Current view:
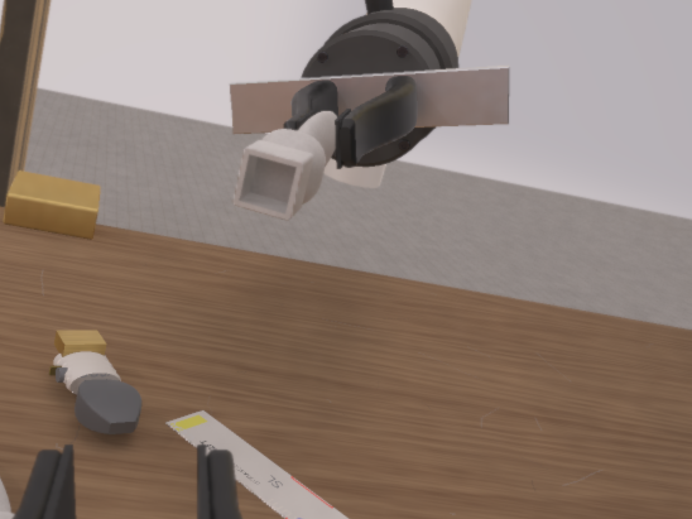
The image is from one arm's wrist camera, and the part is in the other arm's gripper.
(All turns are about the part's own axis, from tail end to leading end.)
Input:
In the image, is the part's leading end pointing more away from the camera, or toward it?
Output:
Toward

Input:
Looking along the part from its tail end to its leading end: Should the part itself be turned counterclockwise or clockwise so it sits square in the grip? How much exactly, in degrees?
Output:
Clockwise, 16 degrees
